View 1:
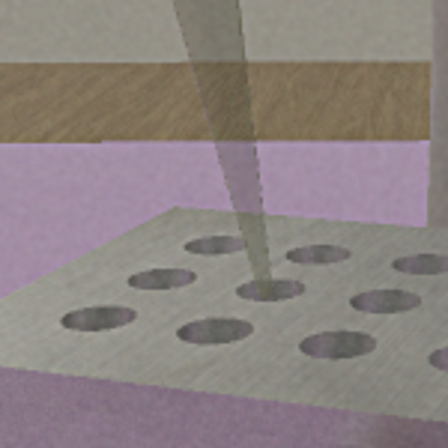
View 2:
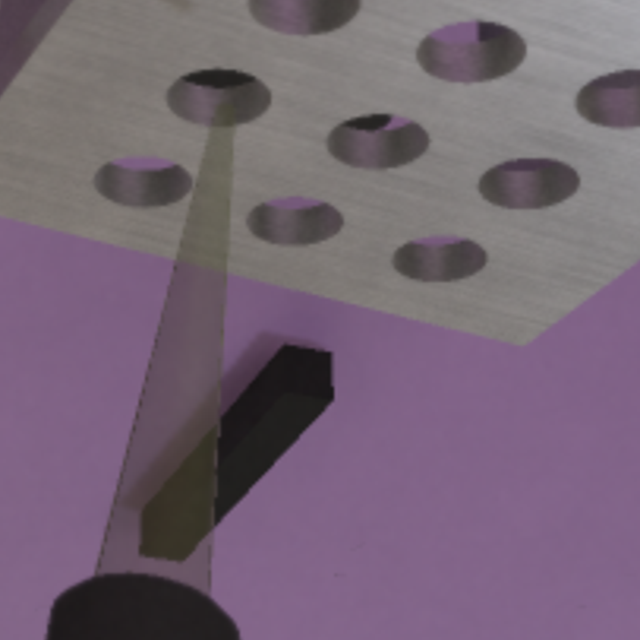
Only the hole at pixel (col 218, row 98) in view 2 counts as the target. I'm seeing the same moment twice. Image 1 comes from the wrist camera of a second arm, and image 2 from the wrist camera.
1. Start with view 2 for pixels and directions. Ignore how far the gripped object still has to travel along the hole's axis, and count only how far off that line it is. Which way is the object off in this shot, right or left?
It's off to the right.
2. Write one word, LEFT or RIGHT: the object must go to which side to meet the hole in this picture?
LEFT
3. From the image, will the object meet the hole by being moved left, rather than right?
Yes
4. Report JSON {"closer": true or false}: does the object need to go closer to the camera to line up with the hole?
{"closer": false}
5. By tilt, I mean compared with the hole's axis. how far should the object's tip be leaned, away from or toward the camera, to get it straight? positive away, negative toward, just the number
-8°
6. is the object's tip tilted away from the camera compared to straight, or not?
yes
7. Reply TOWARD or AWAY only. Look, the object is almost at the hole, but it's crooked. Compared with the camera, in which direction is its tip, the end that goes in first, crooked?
AWAY
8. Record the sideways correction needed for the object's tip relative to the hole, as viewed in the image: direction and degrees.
Left, 7°
